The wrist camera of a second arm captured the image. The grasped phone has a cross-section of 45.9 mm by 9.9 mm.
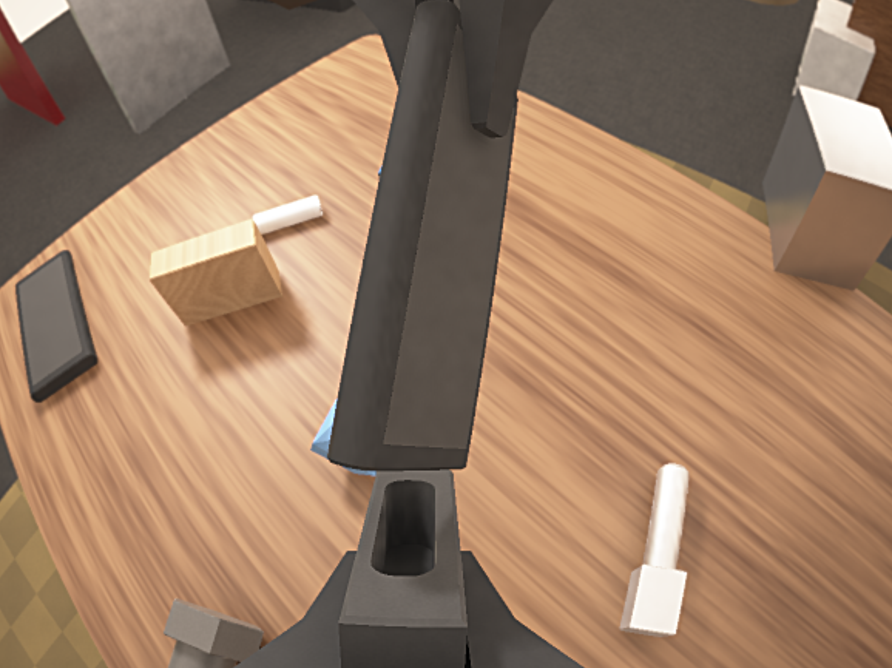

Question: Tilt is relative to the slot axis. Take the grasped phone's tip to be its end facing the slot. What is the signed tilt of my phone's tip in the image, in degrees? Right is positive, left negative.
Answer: -9°
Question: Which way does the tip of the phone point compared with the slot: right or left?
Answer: Left
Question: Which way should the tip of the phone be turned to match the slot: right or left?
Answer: Right
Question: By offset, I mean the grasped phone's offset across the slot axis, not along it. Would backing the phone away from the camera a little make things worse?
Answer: No
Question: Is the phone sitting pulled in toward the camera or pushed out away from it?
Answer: Pulled in toward the camera, 8.7 mm.
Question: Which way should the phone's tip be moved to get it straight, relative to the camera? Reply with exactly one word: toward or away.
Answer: away
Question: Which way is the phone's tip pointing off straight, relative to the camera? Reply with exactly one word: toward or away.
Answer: toward
